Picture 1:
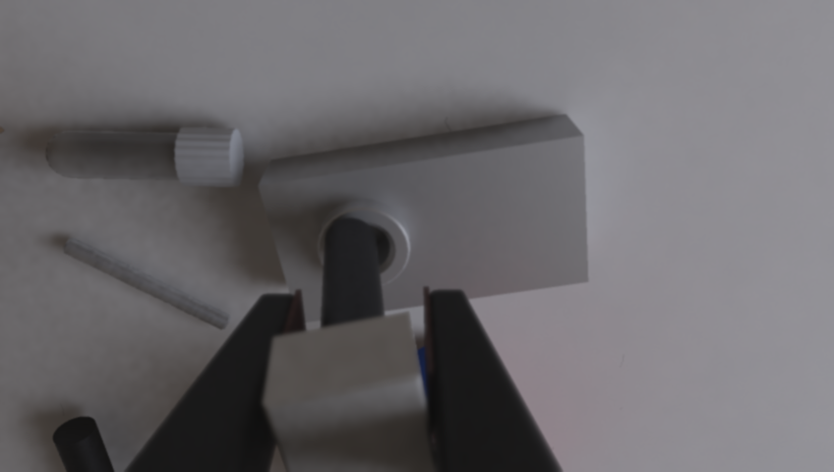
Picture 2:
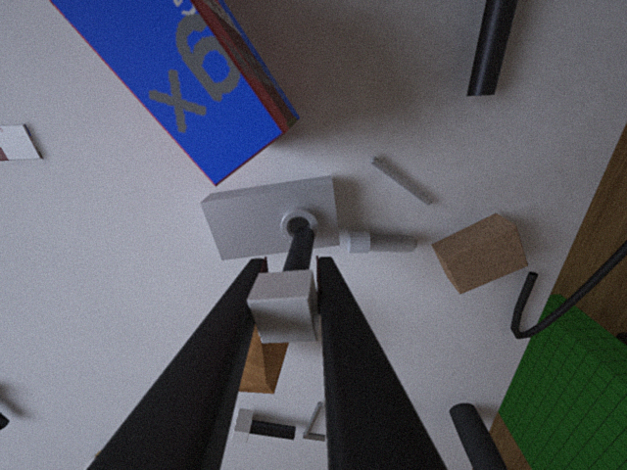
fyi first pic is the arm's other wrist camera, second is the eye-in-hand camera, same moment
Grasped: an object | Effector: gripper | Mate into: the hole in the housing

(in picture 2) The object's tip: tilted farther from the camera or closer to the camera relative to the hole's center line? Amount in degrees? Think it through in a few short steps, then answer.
If it were straight, the object would be seen about 28° from end-on
It's seen about 29° from end-on
Its back end leans 29 - 28 = 1° farther from the camera, so its tip points closer to the camera
Answer: 1° closer

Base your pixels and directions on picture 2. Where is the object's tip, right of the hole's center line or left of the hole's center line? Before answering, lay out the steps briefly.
Tip at (304, 235), hole at (299, 227)
Gap along the axis ≈ 2.1 mm
Pushed straight in, it lands at (304, 233)
Its miss has a component of 5.6 px right
Scale that way ≈ 2.01 px/mm
Offset = 5.6 / 2.01 = 2.8 mm
Answer: Right

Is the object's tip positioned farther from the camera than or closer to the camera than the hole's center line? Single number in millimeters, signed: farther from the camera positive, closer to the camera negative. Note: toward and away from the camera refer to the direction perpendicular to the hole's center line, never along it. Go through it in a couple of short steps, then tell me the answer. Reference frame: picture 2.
Picture 2: tip at (304, 235), hole at (299, 227)
Picture 1: tip at (350, 241), hole at (363, 250)
Let g be the gap along the axis, d the offset away from picture 2's camera, and s the offset to the right in picture 2
s ≈ 2.8 mm
In picture 2 it looks 3.6 mm out along the axis: 0.44 g + 0.9 d - 0.02 s = 3.6
In picture 1 it looks -1.6 mm out along the axis: 0.48 g - 0.88 d + 0.01 s = -1.6
Solving: g = 2.1 mm, d = 3.0 mm
Answer: 3.0

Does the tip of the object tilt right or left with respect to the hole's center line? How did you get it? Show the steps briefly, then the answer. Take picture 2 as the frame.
Tip at (304, 235)
50 mm back along its center line: (286, 309)
If it were straight, that would be at (298, 308)
The difference has a component of 12.4 px left
At about 3.13 px/mm, that's 12.4 / 3.13 = 4.0 mm
Its back end leans asin(4.0 / 50) = 5° that way, so its tip points right
Answer: Right

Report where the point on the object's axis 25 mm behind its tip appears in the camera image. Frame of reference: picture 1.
(352, 310)

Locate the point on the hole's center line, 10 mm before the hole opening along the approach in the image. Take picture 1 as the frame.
(361, 275)

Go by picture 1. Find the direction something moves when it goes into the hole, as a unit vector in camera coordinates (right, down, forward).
[-0.03, -0.46, 0.89]

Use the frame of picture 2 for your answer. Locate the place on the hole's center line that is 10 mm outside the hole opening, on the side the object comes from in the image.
(298, 237)

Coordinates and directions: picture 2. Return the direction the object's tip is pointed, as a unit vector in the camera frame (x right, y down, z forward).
[0.09, -0.47, 0.88]

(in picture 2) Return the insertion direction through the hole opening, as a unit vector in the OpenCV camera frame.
[0.01, -0.46, 0.89]

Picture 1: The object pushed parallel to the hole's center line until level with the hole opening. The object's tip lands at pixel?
(351, 236)

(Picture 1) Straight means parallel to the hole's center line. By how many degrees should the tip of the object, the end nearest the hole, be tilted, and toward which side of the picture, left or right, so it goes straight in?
4° to the right

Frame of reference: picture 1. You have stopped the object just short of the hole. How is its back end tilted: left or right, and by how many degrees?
Right, 4°

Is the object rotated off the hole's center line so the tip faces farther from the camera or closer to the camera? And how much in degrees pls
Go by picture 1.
1° farther
